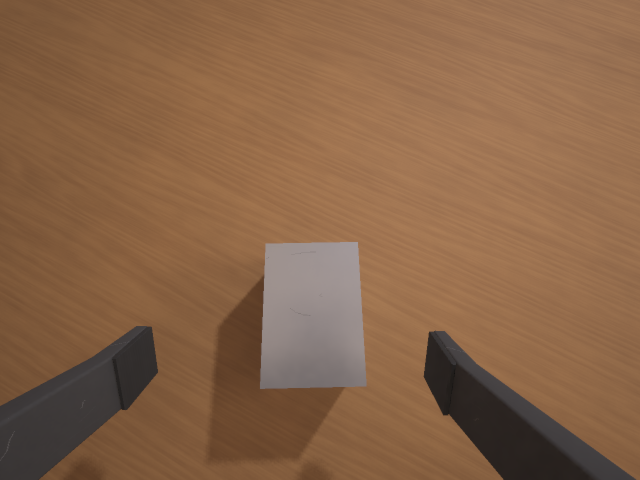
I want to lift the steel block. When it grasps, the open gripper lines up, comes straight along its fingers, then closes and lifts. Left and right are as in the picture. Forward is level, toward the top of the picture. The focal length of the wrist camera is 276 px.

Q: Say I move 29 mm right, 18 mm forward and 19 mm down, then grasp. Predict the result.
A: It's held firmly, and lifts cleanly.

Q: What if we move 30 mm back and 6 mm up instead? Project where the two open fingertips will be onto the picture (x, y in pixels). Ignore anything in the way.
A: (127, 455) and (444, 460)

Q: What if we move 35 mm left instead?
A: (58, 349) and (328, 354)
